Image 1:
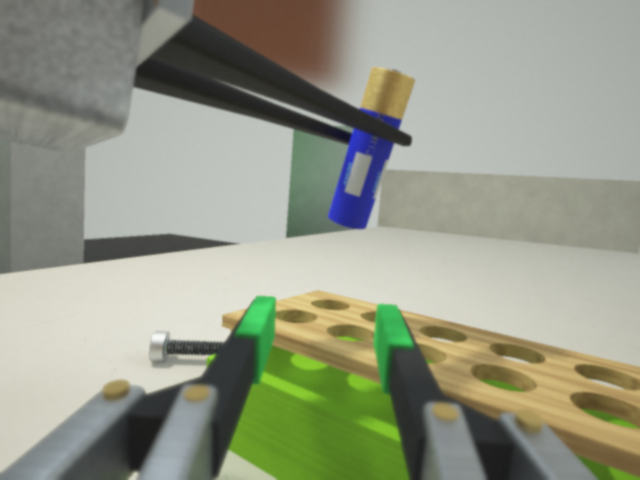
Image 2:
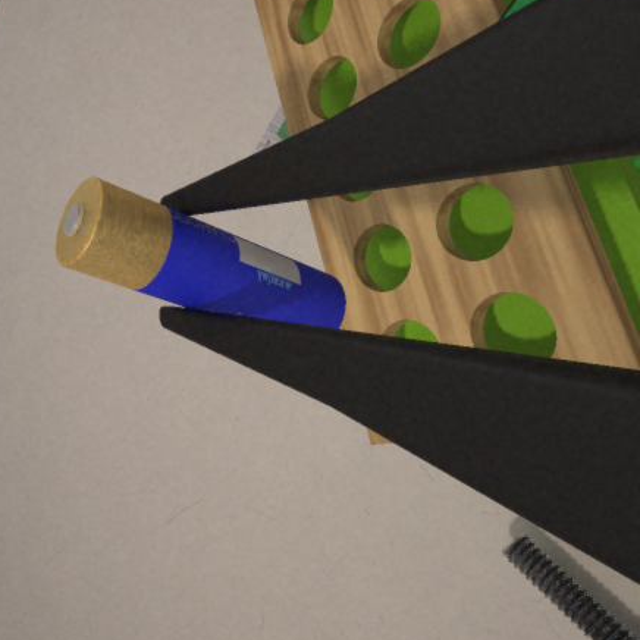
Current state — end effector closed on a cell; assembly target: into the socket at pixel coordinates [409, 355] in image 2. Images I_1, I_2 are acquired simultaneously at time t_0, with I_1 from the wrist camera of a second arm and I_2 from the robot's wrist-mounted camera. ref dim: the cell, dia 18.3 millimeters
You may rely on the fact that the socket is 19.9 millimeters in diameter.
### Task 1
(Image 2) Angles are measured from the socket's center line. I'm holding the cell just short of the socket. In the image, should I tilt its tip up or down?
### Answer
Up

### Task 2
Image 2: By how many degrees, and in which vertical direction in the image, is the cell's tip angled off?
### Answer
17° down

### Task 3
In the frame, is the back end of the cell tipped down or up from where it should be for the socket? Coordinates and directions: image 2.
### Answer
up

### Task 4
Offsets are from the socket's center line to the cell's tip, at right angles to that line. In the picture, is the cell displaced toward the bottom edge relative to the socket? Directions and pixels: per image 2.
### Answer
No

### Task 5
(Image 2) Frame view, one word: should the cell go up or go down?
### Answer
down

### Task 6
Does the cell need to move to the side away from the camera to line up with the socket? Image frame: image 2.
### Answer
Yes

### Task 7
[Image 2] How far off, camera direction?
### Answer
8.9 mm too close to the camera.
